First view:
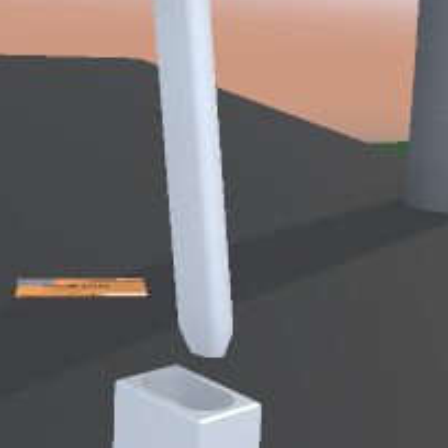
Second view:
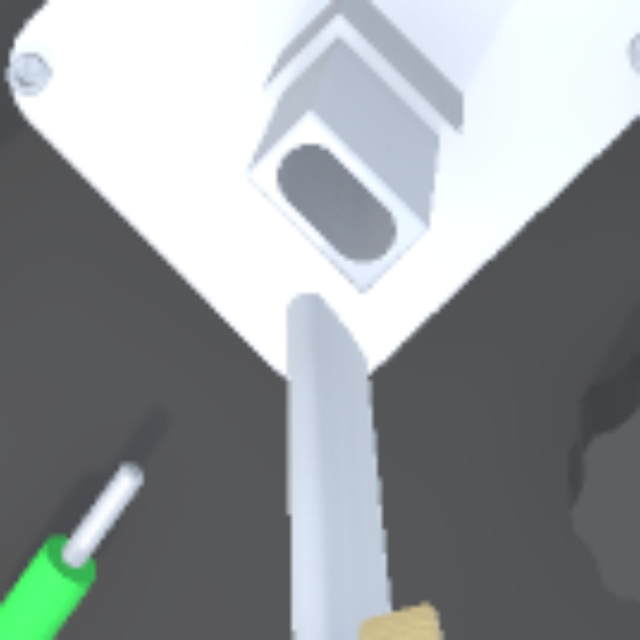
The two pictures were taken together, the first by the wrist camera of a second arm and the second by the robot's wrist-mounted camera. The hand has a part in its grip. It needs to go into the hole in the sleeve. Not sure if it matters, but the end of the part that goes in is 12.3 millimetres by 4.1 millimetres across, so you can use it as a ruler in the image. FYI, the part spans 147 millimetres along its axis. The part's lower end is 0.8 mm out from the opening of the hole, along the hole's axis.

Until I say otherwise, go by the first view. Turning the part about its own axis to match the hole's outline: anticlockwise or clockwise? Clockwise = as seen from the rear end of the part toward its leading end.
Anticlockwise
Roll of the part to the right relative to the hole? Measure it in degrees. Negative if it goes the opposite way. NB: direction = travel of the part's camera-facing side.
-9
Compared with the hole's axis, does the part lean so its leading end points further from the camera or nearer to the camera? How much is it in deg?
8° nearer
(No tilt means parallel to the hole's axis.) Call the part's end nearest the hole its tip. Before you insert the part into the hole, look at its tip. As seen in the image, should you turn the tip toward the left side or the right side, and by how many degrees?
The left side, 6 degrees
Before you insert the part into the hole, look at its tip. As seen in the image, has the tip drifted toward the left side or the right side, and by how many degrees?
The right side, 6 degrees
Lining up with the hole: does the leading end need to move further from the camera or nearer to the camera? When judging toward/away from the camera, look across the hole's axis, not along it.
Nearer
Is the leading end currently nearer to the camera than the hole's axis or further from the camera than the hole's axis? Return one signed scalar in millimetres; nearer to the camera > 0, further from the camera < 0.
-12.8
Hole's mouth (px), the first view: (187, 390)
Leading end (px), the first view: (207, 353)
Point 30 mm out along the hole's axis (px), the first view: (195, 182)
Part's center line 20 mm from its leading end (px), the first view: (197, 222)
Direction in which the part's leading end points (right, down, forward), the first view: [0.05, 0.99, 0.11]
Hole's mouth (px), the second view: (336, 203)
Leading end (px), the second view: (325, 318)
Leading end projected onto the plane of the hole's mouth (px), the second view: (326, 315)
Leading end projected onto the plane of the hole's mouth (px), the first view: (207, 358)
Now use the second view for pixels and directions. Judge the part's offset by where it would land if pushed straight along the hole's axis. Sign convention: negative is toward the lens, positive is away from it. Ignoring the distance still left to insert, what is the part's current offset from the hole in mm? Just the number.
12.9
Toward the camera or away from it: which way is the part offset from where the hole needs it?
Away
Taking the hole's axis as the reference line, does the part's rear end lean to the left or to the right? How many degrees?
9° right
